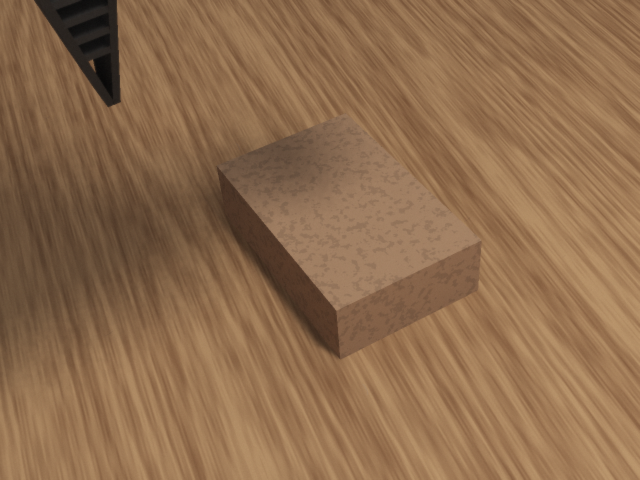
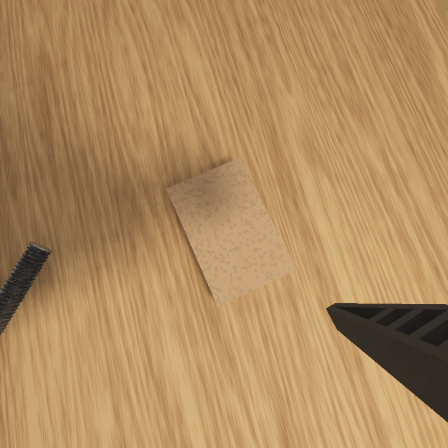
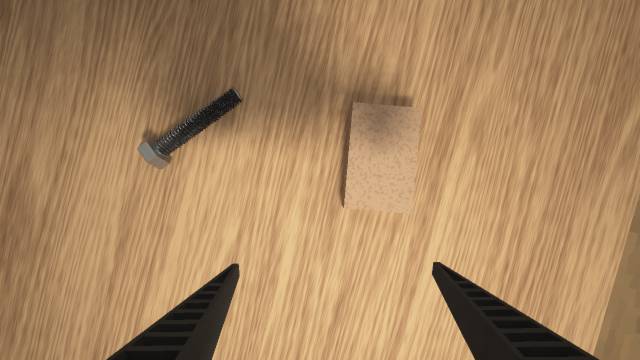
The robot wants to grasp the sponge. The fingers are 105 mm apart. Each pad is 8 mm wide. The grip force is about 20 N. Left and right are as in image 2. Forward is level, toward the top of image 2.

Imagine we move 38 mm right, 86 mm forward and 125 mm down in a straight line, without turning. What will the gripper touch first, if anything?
Nothing
